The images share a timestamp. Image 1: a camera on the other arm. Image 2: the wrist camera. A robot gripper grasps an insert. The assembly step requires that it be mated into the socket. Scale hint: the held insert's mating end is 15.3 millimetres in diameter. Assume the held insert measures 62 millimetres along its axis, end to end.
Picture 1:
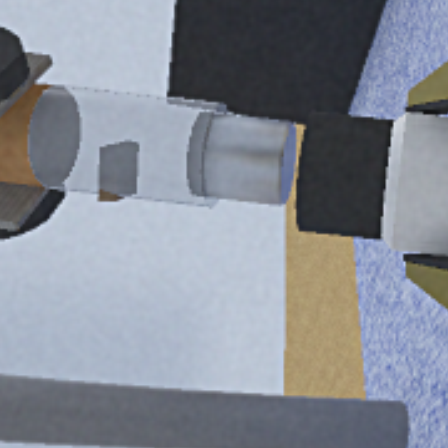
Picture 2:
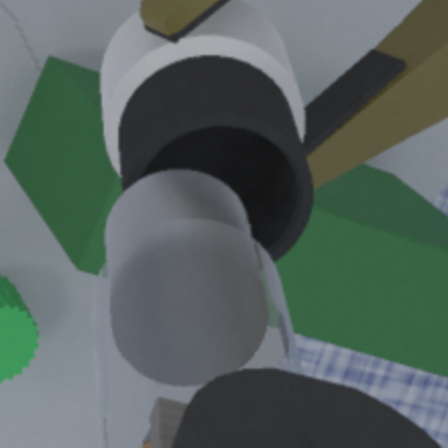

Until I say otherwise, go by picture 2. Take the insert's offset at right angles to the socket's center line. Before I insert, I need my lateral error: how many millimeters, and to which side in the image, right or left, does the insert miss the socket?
5.1 mm, left
